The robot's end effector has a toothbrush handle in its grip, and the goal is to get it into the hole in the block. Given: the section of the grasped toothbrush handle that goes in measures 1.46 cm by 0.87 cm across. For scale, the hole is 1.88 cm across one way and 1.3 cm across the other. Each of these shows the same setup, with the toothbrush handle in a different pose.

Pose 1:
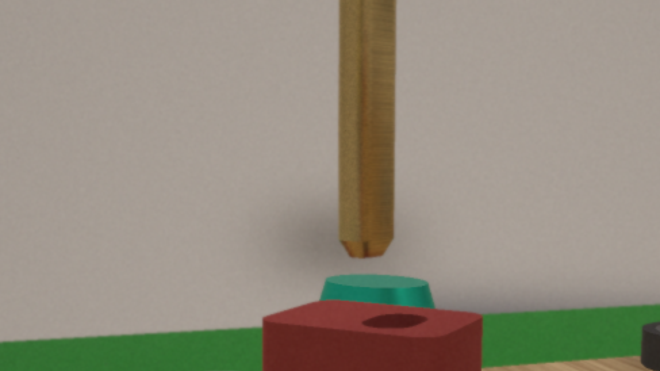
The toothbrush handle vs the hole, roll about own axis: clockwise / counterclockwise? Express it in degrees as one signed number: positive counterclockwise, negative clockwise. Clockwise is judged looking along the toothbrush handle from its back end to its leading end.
-13
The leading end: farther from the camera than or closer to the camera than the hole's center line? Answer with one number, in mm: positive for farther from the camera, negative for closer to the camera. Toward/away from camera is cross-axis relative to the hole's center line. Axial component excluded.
-6
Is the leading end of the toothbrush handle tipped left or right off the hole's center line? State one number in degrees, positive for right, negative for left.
0
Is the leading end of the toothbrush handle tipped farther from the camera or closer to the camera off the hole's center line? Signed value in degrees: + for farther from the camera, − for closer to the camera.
0
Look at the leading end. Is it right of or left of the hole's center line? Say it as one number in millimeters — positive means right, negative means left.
-7
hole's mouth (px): x=395, y=320
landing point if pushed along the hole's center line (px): x=366, y=325

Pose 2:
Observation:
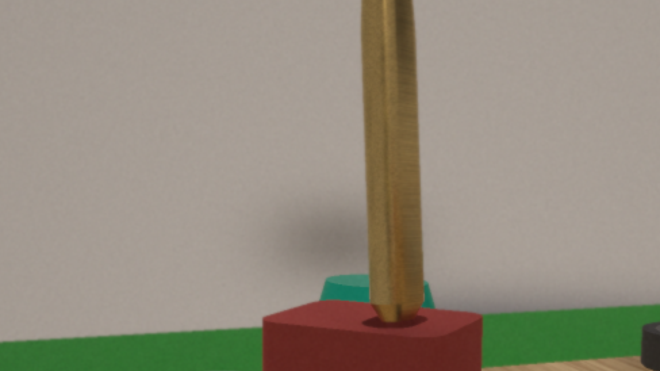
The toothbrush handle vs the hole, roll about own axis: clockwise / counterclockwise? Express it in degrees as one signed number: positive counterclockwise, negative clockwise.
-9
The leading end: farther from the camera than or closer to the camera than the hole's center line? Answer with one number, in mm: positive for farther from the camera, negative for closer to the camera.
-12
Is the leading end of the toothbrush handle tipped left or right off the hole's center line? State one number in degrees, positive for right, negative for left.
2
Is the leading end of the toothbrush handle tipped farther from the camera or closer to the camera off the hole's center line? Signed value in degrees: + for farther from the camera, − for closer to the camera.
-6
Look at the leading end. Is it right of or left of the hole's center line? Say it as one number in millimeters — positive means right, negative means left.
1
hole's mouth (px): x=395, y=320
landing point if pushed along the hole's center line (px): x=397, y=331

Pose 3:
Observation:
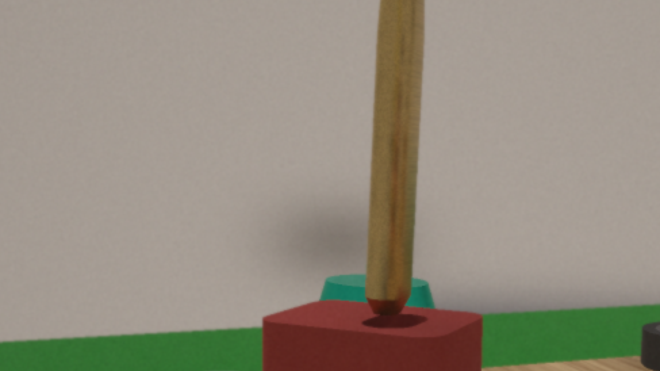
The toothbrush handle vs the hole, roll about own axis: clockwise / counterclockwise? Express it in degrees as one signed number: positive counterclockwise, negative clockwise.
6
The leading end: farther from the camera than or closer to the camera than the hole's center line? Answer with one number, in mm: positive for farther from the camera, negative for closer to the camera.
-2
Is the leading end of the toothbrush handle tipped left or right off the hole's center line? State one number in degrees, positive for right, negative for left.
-2
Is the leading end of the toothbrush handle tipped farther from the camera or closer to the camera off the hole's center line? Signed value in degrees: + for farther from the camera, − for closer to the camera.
-1
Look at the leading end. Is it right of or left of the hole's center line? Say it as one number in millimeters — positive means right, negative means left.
-2
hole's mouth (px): x=395, y=320
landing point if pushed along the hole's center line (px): x=387, y=322

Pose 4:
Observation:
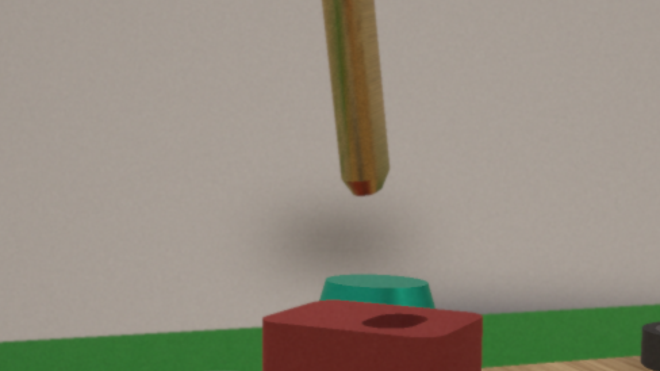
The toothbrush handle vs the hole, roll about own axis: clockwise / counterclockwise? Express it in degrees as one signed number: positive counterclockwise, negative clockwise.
4
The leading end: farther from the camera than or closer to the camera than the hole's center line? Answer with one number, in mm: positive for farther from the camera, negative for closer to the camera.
-4
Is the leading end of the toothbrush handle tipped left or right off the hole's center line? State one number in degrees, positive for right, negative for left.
6
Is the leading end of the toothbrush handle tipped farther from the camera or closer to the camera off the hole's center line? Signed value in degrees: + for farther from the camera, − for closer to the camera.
11
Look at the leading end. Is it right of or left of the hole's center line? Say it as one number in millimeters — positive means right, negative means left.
-7
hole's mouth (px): x=395, y=320
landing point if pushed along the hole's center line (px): x=366, y=324

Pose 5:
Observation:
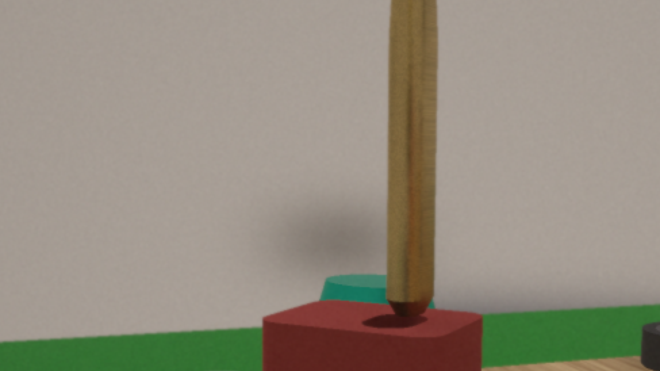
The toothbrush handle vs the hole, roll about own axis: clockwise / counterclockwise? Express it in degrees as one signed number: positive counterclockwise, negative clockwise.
0
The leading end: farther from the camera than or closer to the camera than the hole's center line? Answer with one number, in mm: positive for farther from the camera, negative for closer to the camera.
0
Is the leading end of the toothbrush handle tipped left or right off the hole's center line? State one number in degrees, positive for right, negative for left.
0
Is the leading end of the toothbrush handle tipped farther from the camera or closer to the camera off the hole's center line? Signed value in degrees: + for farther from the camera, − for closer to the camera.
0
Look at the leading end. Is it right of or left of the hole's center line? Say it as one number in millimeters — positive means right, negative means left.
3
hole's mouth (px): x=395, y=320
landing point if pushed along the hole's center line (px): x=410, y=320

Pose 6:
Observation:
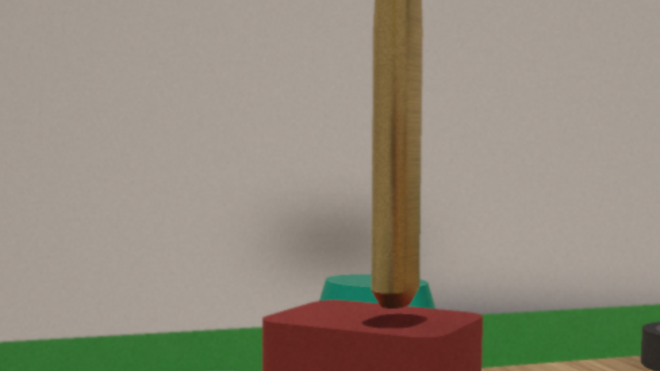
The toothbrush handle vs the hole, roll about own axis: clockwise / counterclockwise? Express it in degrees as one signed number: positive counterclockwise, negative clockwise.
0
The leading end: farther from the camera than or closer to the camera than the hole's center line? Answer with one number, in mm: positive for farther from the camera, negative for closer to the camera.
0
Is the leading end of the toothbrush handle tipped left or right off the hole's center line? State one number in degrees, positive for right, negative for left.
0
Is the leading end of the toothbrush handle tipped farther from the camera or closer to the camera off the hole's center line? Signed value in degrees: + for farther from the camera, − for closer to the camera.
0
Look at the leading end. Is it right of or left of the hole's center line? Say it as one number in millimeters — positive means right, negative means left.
0
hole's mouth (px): x=395, y=320
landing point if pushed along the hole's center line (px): x=395, y=320
